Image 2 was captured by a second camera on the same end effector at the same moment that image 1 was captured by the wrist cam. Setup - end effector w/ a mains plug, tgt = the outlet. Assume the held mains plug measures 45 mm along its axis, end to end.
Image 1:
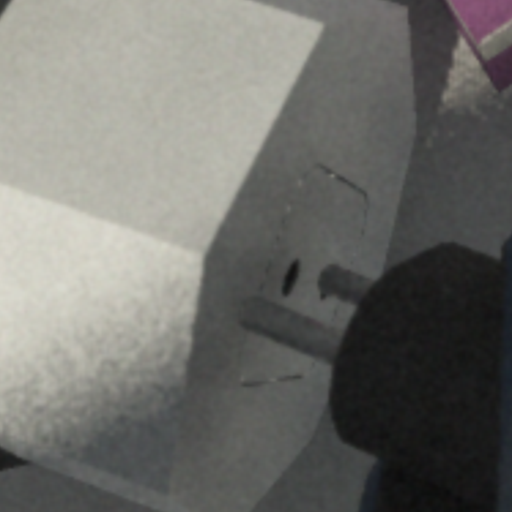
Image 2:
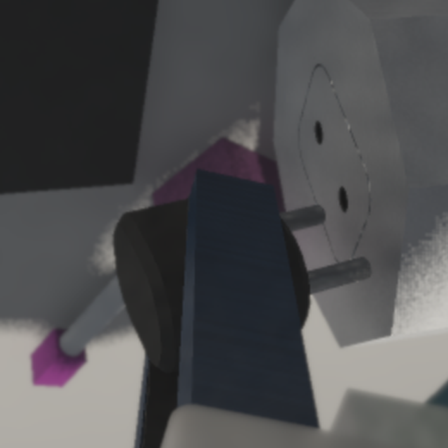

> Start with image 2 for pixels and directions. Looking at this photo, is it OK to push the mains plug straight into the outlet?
Not yet. Swing the mains plug's tail end 6.3 degrees toward the top of the picture and 6.6 degrees to the far side, pivoting on its tip. Roll it 19.7 degrees clockwise, as seen from its tail end. Shift the mains plug 16.1 mm toward the top of the picture and 12.2 mm to the far side. Then guide it straight in.
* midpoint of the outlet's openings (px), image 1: (310, 281)
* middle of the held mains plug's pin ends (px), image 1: (287, 292)
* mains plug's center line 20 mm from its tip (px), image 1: (420, 347)
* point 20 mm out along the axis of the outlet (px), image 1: (432, 324)
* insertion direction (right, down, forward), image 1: [-0.94, -0.33, 0.10]
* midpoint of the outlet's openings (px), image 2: (330, 165)
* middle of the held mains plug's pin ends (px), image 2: (343, 239)
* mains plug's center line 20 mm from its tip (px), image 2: (256, 261)
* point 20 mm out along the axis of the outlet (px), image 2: (244, 174)
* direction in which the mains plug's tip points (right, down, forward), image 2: [0.93, -0.16, 0.33]
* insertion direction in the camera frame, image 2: [0.98, -0.08, 0.20]
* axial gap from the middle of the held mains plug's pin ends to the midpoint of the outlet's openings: 3.6 mm
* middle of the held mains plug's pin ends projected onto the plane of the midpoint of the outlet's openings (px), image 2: (359, 237)
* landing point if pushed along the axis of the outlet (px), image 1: (262, 283)
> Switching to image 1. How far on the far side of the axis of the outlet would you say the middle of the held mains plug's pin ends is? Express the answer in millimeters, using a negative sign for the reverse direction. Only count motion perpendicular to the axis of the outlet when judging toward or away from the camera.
-20.0
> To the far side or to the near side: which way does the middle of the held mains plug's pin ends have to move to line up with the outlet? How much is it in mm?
20.0 mm to the far side
